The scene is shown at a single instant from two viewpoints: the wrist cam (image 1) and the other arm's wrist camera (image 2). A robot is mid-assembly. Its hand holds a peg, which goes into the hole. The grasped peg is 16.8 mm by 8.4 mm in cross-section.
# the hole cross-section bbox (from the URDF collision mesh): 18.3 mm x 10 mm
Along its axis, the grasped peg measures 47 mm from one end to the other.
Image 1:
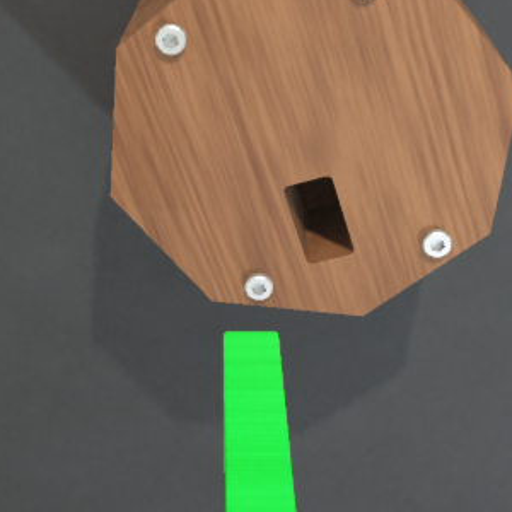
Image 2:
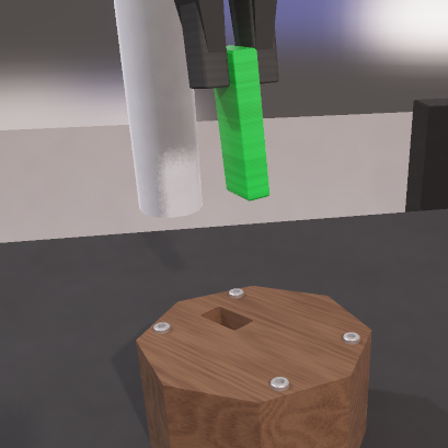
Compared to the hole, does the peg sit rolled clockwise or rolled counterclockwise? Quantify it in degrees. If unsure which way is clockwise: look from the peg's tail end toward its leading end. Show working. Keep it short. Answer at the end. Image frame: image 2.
Across its leading end, its midline runs from [238, 196] to [257, 191]
Matched to the hole, that would run from [240, 196] to [255, 190]
So it's rolled about 18° clockwise
Answer: Clockwise, 18 degrees

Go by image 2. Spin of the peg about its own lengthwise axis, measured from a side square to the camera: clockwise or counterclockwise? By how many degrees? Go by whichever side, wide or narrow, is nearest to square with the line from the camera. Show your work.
Across its leading end, its midline runs from [238, 196] to [257, 191]
Square to the camera, that would run from [237, 194] to [258, 192]
So it's rolled about 27° counterclockwise
Answer: Counterclockwise, 27 degrees

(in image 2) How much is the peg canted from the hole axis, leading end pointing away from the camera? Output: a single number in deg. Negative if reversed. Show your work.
If it were straight, the peg would be seen about 73° from end-on
It's seen about 73° from end-on
Its tail end leans 73 - 73 = 0°
Answer: 0

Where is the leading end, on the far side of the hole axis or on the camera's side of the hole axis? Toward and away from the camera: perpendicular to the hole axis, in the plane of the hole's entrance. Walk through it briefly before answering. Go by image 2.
Image 2: leading end at [247, 193], hole at [226, 318]
Image 1: leading end at [250, 372], hole at [319, 220]
Let g be the gap along the axis, d the offset away from image 2's camera, and s the offset to the right in image 2
s ≈ 9.8 mm
In image 2 it looks 42.5 mm out along the axis: 0.89 g + 0.46 d - 0.01 s = 42.5
In image 1 it looks -13.0 mm across the axis (right is positive): -0.54 d - 0.84 s = -13.0
Solving: g = 43.3 mm, d = 8.8 mm
Answer: Far side

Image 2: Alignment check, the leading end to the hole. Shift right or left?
Left

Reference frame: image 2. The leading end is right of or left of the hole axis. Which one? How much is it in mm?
Right, 9.8 mm
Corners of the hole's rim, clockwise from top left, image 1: [282, 187], [331, 174], [355, 253], [307, 264]
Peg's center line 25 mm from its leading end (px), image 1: [256, 496]
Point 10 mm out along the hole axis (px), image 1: [321, 246]
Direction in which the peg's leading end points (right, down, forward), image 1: [0.00, -0.40, 0.92]
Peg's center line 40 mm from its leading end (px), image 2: [234, 71]
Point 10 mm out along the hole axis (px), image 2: [225, 293]
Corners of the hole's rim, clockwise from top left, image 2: [199, 315], [219, 306], [254, 320], [234, 330]
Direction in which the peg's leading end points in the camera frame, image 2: [0.07, 0.87, 0.48]
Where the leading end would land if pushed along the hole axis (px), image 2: [252, 306]
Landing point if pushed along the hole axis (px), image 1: [255, 234]

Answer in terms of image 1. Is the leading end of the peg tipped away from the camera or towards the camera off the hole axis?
Towards

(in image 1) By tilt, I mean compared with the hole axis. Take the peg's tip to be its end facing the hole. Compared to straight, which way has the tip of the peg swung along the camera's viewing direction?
Toward the camera
